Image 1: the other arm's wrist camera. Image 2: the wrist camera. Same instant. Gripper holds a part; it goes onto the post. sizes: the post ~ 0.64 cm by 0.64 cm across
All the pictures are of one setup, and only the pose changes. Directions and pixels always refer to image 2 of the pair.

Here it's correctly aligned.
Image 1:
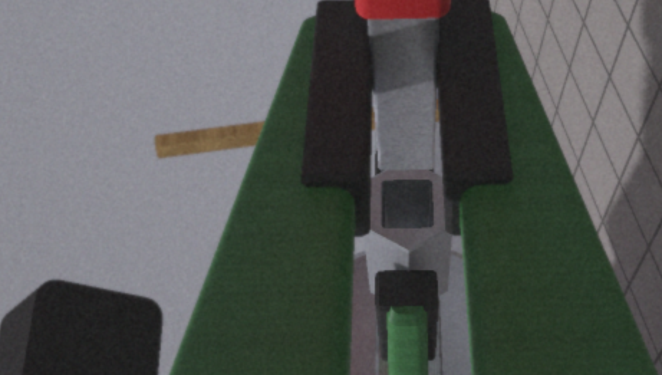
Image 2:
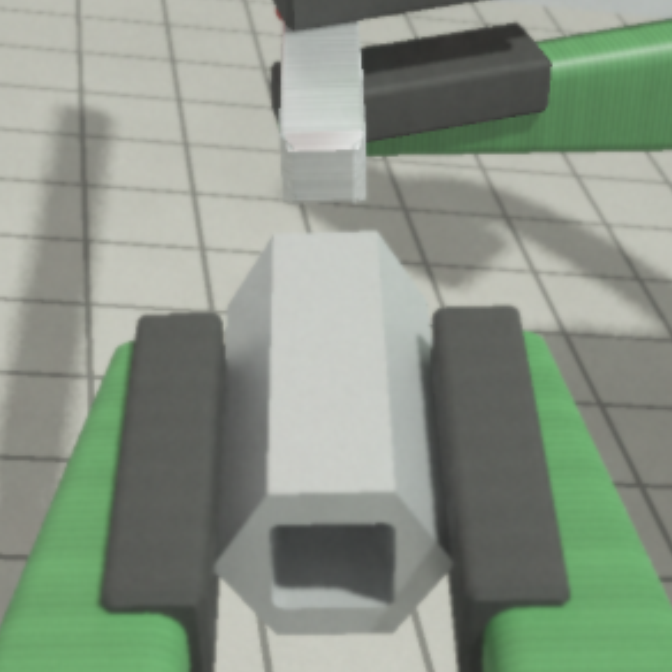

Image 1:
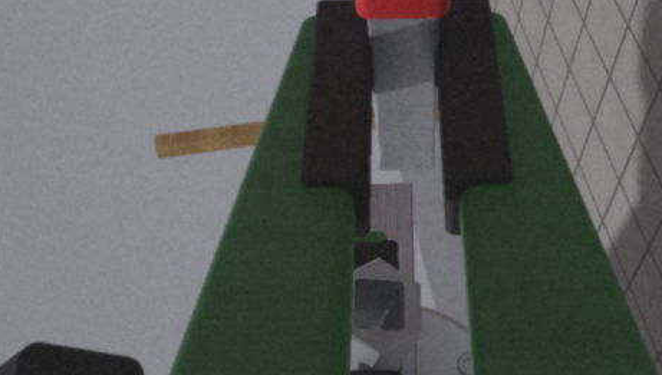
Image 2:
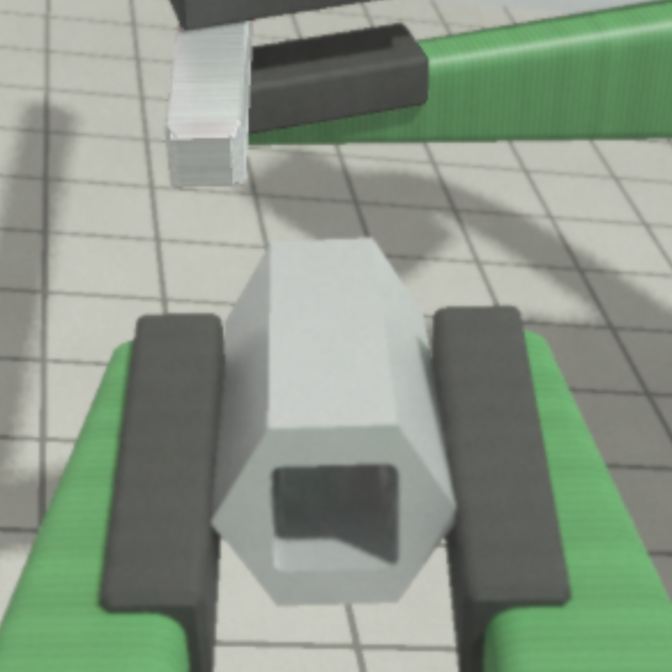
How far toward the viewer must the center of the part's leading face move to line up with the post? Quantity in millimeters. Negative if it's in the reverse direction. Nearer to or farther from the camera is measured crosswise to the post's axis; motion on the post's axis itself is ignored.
-5
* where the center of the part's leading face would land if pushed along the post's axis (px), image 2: [319, 115]

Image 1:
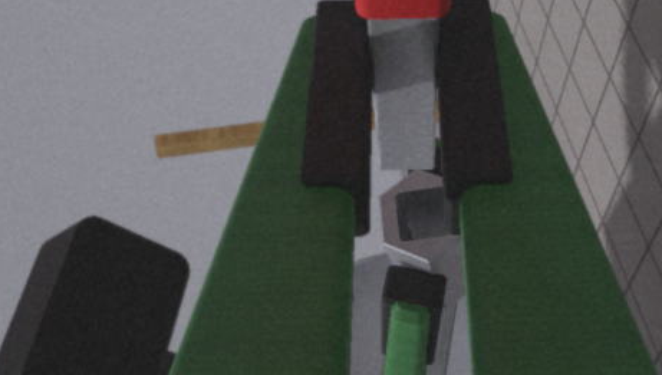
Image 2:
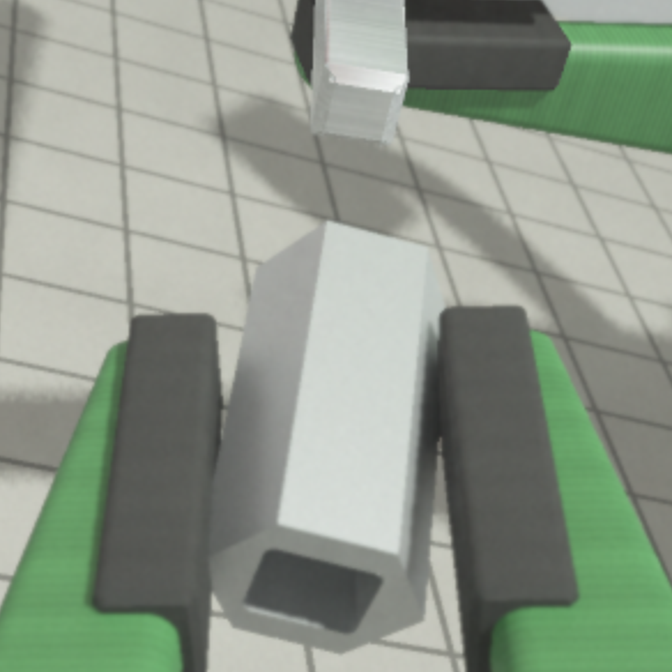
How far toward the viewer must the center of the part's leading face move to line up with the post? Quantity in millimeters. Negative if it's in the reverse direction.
+2
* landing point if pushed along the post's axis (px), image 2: [352, 134]

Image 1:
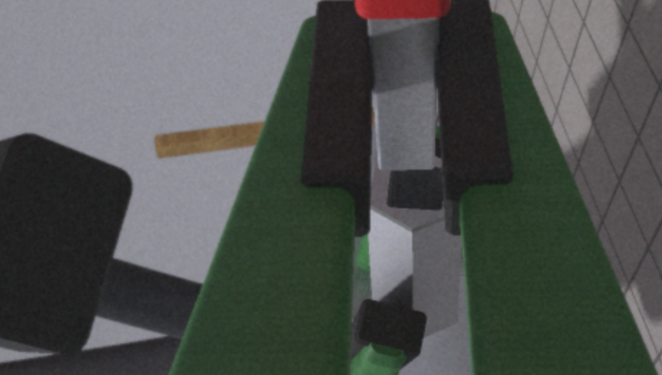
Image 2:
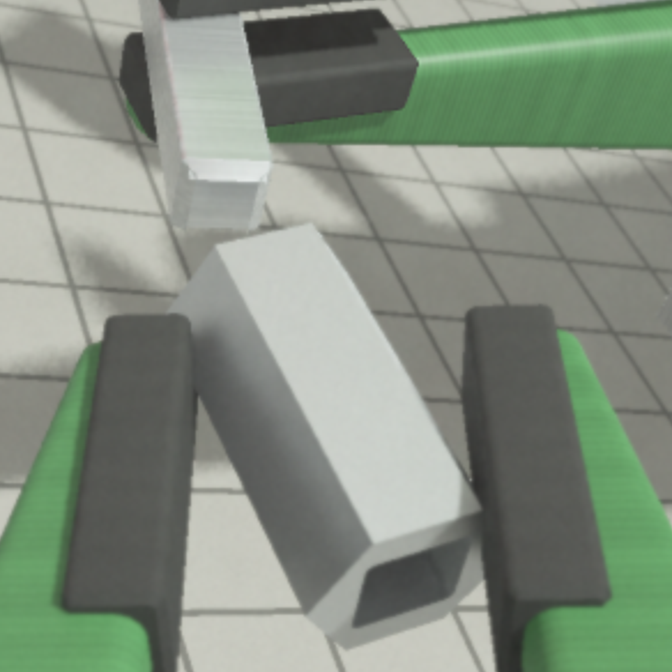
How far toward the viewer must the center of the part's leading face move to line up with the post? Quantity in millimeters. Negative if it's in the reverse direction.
+2
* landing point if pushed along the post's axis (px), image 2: [240, 217]
